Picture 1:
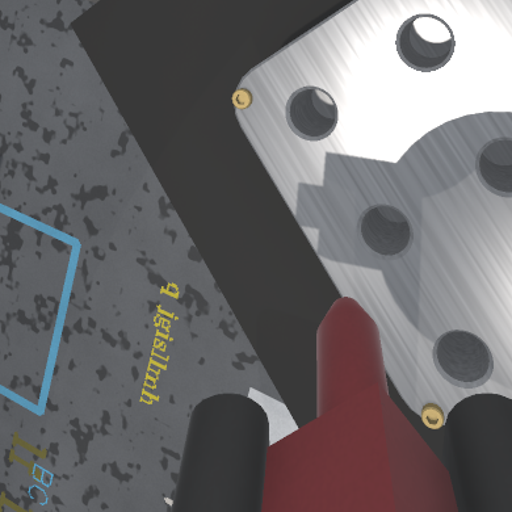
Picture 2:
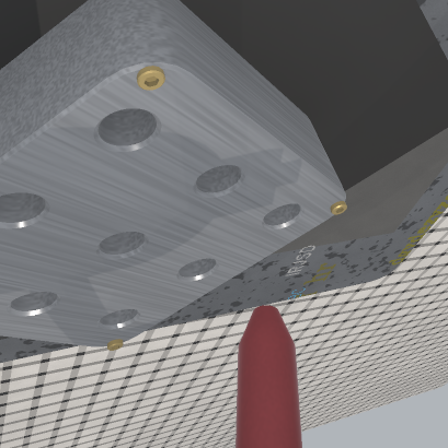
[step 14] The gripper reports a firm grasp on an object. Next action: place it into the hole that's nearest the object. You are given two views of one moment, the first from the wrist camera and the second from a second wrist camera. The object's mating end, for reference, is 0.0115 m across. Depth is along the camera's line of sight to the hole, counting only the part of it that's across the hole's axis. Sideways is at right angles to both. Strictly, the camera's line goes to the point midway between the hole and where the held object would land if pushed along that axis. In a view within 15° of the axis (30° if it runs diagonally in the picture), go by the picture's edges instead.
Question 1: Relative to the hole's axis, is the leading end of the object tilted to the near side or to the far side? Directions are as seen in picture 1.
Near side
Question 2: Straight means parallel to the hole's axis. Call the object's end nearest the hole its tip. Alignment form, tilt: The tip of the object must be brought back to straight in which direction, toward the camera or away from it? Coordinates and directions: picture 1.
The tip must be brought back 3° away from the camera.
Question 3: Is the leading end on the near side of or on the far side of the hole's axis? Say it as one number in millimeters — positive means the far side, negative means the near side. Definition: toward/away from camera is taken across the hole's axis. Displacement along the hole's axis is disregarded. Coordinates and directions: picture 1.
1.7
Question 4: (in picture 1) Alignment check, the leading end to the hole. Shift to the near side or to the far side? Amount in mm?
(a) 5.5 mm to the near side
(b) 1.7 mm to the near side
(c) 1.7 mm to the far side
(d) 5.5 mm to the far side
b
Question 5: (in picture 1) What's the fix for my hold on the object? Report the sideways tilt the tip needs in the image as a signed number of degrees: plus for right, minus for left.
18°
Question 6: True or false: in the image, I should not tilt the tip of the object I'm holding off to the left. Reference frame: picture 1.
True
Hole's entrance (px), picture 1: (384, 232)
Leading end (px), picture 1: (345, 309)
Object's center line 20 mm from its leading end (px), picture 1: (353, 400)
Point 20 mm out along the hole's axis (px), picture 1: (369, 271)
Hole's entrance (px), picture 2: (219, 181)
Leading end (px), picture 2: (265, 312)
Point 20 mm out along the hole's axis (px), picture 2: (239, 254)
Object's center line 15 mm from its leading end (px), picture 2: (267, 396)
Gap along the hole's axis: 33.8 mm
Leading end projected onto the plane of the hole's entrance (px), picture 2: (227, 177)
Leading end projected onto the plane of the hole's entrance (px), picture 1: (375, 235)
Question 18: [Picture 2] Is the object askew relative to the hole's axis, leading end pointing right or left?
Right
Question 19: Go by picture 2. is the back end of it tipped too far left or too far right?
left
